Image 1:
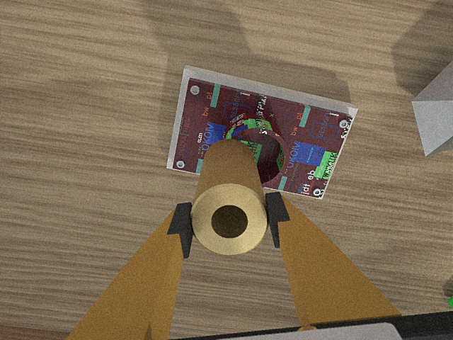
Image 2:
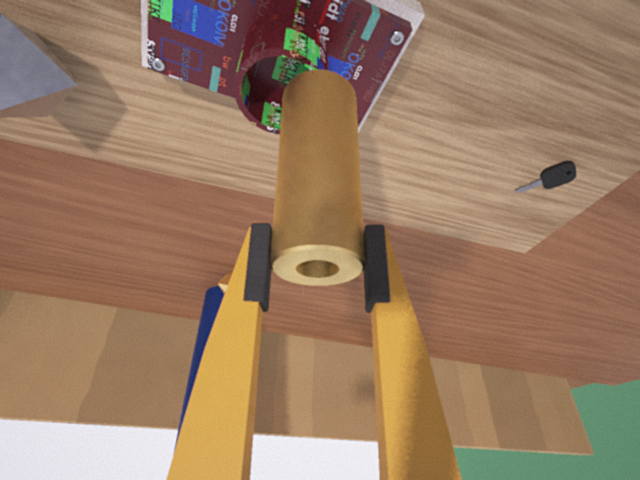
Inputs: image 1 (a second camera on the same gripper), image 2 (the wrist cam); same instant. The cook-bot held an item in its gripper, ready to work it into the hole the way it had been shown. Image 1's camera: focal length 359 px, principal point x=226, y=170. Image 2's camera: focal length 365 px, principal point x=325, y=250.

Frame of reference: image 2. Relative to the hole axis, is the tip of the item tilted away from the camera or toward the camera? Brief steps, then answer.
If it were straight, the item would be seen about 33° from end-on
It's seen about 41° from end-on
Its tail end leans 41 - 33 = 8° away from the camera, so its tip points toward the camera
Answer: Toward
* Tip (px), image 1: x=229, y=164
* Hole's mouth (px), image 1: x=256, y=159
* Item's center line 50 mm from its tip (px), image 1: x=229, y=193
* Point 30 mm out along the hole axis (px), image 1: x=260, y=181
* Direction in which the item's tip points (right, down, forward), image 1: [0.01, -0.30, 0.95]
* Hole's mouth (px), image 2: x=281, y=96
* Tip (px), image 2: x=319, y=102
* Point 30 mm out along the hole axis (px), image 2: x=276, y=139
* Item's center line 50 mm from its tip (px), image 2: x=318, y=193
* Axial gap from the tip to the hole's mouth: 3.5 mm
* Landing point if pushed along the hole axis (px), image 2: x=319, y=97
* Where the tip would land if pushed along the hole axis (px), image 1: x=229, y=162
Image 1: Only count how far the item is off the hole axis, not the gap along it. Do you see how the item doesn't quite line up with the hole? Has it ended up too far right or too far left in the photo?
It's ended up too far left.
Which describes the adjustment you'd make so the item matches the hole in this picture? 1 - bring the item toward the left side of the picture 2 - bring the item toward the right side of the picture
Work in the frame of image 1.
2
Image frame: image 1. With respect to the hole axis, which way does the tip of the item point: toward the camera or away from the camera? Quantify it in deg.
Away, 8°
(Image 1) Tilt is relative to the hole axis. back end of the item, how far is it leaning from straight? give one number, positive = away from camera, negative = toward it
-8°
